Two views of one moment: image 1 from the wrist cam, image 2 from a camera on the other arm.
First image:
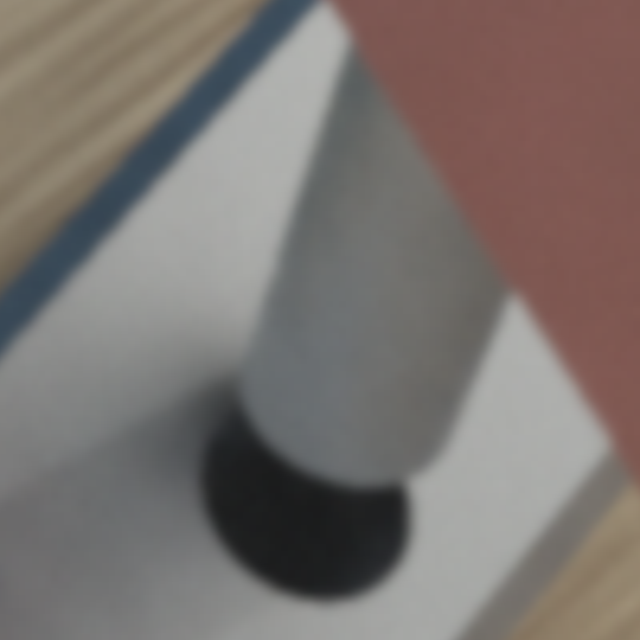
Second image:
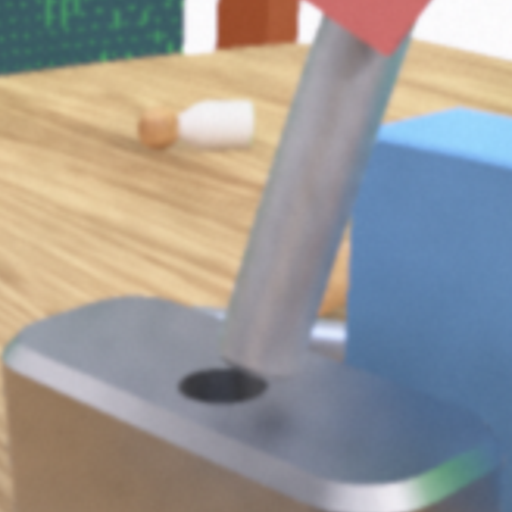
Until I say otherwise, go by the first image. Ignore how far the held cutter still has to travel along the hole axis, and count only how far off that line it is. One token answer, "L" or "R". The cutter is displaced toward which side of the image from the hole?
R
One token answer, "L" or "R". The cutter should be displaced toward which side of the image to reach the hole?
L
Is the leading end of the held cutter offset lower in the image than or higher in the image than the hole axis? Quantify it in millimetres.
3.3 mm higher
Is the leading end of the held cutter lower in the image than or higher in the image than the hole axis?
Higher
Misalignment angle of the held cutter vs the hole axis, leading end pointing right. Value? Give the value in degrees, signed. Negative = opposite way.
+5
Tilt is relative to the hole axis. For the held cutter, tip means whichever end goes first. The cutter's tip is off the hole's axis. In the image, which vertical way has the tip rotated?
Down
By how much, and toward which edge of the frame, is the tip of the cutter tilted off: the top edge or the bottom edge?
16° toward the bottom edge
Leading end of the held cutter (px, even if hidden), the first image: [342, 407]
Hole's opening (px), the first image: [306, 498]
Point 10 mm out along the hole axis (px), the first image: [390, 436]
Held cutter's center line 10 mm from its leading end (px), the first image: [390, 279]
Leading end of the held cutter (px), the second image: [255, 366]
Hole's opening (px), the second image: [222, 385]
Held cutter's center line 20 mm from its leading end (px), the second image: [315, 175]
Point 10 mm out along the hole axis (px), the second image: [222, 292]
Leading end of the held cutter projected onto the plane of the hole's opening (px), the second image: [255, 390]
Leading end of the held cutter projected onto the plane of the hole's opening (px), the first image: [321, 423]
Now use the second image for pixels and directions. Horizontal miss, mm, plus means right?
3.3 mm
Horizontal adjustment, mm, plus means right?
-3.3 mm
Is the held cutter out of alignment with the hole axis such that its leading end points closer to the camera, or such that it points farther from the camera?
Closer
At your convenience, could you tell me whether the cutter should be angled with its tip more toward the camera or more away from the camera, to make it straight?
Away
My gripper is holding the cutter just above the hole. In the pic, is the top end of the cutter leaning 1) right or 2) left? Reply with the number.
1
